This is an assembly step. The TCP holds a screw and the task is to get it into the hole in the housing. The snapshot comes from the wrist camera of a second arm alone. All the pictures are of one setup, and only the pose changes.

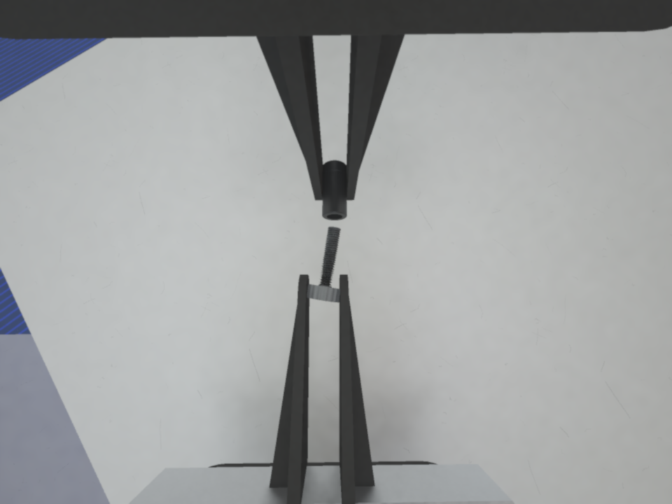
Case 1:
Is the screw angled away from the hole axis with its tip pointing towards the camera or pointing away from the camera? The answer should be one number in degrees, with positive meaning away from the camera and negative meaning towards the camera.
-4

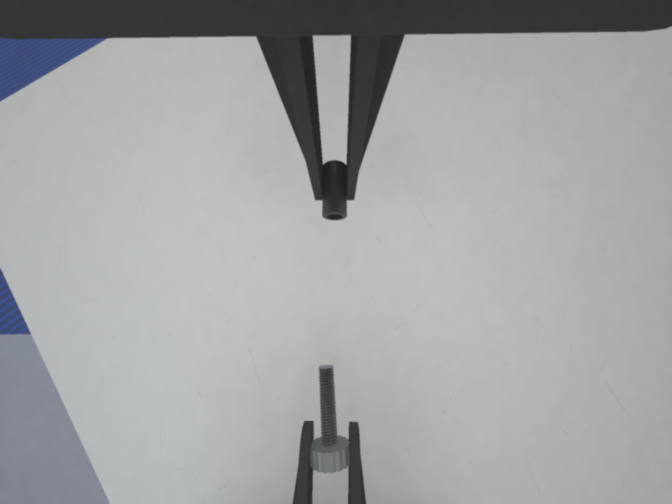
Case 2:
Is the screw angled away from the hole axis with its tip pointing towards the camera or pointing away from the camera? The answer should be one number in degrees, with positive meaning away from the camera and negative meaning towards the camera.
2

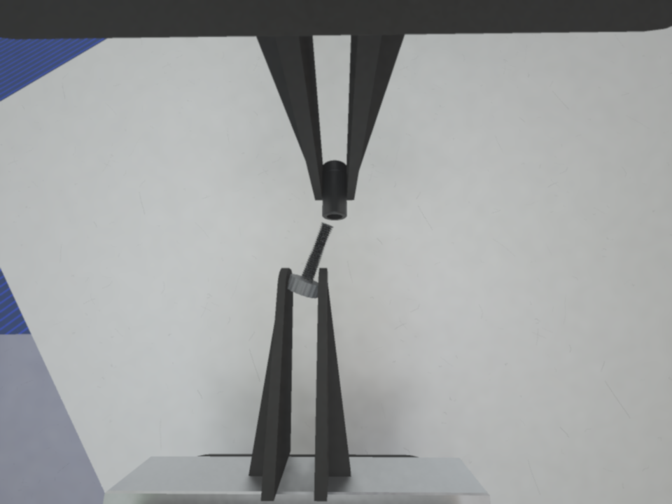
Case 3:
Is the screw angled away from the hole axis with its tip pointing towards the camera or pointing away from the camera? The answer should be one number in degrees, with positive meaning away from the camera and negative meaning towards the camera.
-13

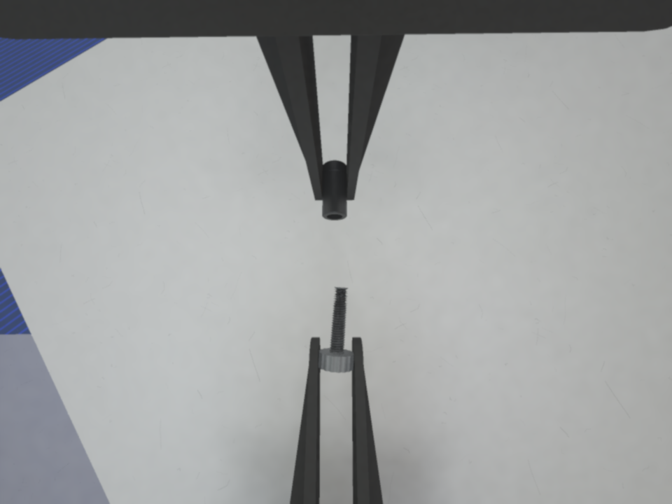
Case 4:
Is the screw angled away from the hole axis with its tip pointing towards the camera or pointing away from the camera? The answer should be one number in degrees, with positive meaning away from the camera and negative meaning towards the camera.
-5
